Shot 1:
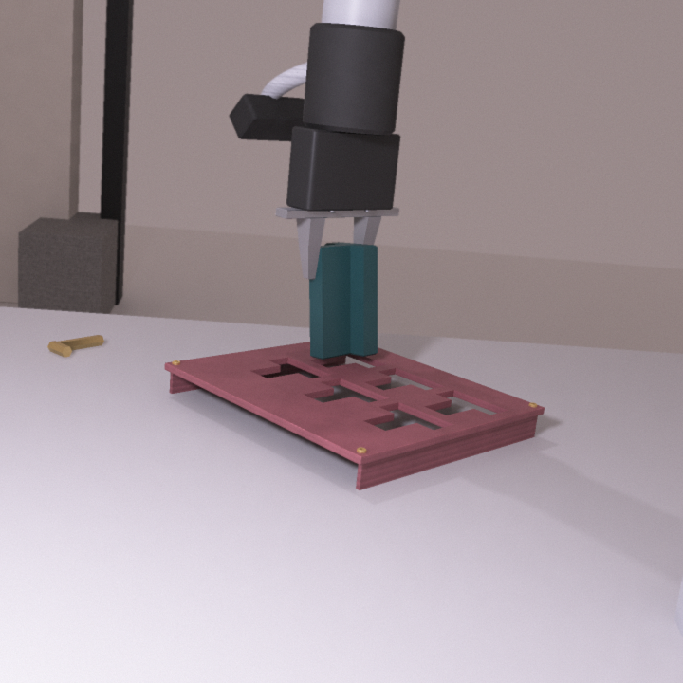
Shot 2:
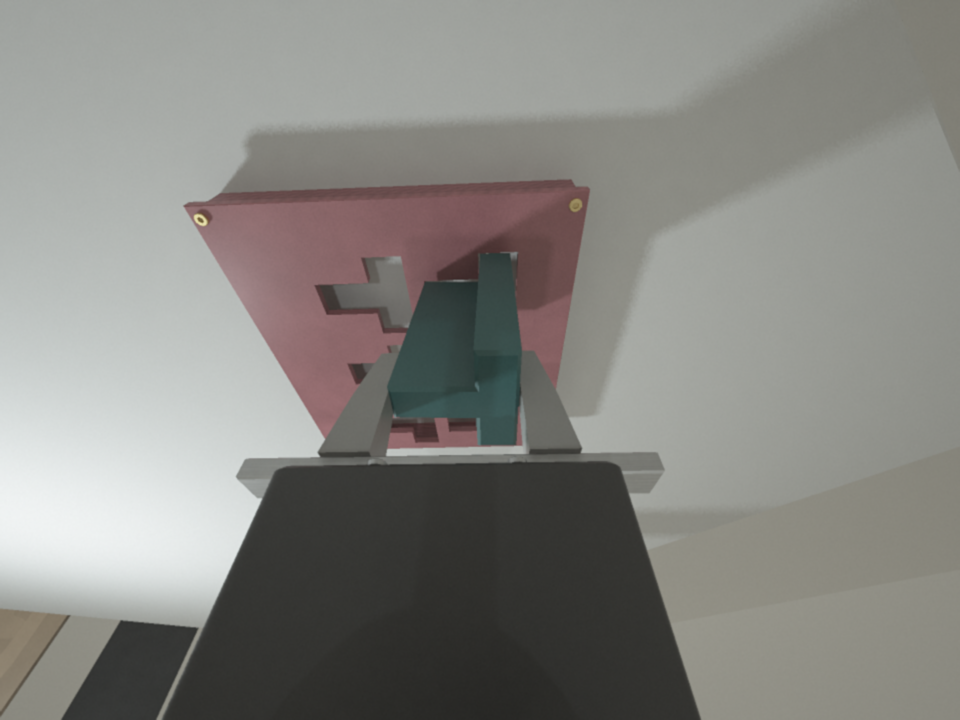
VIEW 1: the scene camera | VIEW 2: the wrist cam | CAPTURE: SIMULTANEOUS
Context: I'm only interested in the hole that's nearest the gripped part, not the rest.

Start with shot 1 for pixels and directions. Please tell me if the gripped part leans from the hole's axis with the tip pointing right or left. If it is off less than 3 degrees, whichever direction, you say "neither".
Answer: Right
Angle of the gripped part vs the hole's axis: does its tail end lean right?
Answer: No
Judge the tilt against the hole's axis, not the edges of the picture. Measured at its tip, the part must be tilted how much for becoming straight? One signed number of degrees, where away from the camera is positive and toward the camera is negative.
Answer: +4°
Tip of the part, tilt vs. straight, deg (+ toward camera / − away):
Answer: 4°
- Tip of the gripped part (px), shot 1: (337,354)
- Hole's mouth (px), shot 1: (342,360)
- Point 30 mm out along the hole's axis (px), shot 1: (346,320)
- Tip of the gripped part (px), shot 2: (467,293)
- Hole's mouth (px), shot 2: (471,295)
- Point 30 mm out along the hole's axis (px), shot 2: (470,333)
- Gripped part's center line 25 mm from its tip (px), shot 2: (464,318)
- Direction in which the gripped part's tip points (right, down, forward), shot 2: [0.03, -0.60, 0.80]
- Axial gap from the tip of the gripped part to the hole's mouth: 3.5 mm
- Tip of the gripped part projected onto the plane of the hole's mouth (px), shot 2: (467,289)
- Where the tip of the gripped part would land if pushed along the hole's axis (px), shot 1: (337,359)
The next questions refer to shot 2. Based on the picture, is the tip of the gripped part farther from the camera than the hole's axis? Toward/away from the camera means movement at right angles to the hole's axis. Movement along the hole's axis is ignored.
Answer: No
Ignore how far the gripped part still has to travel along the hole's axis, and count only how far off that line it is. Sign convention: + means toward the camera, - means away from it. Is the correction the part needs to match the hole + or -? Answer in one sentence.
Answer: The correction is -.
